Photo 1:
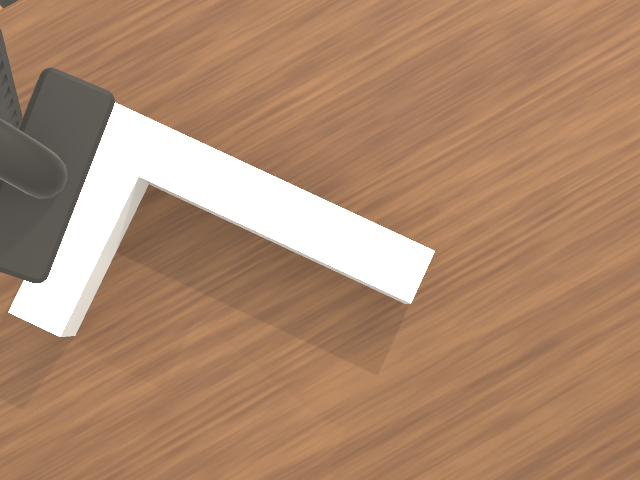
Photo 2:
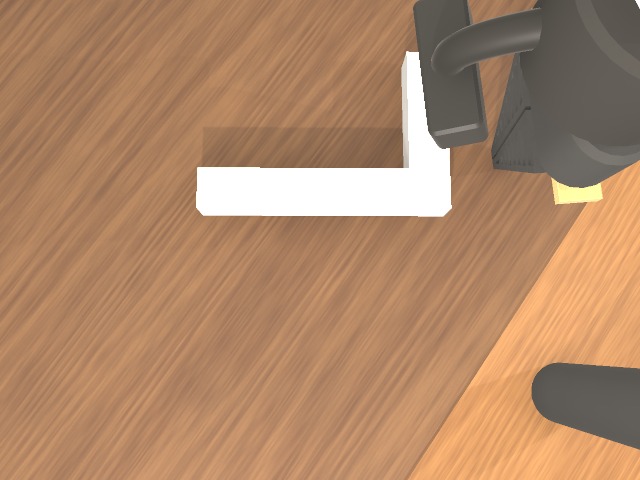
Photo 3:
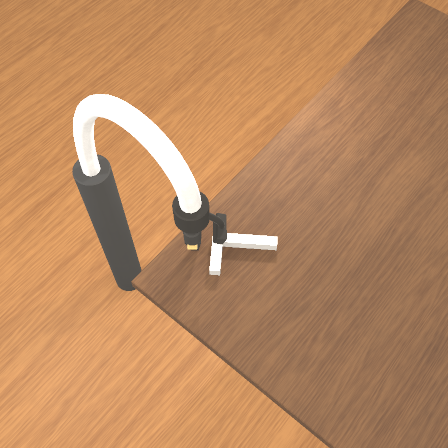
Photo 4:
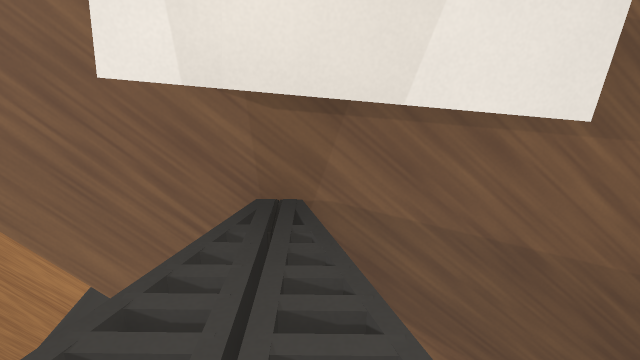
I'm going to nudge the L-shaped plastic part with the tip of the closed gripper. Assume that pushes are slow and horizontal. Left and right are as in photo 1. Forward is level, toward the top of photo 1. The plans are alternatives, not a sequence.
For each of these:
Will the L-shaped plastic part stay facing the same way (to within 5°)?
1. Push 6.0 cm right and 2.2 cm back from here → Yes.
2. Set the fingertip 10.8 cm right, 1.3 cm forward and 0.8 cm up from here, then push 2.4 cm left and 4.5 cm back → Yes.
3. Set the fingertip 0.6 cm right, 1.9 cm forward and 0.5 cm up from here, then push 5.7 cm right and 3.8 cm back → Yes.
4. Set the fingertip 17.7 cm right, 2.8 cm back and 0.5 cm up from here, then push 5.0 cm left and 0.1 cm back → No.
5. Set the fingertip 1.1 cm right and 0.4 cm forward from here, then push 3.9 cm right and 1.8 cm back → Yes.
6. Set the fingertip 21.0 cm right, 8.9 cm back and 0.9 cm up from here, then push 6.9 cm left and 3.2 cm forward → Yes.
